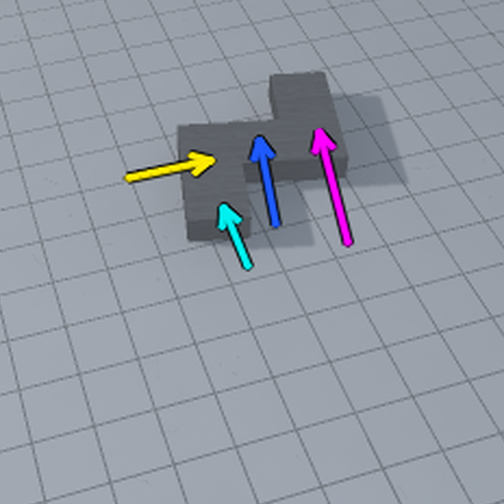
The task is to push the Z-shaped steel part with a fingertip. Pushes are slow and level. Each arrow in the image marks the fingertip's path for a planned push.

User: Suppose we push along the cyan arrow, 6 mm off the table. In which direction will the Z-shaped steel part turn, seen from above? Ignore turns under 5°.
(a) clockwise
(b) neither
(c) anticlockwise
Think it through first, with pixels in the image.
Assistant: The push goes from (248, 266) to (223, 207).
In the image, it goes mostly up.
The center of mass is at (260, 151).
The push's line passes left of the center of mass.
Pushing up, left of the center of mass, turns it clockwise.
Answer: a
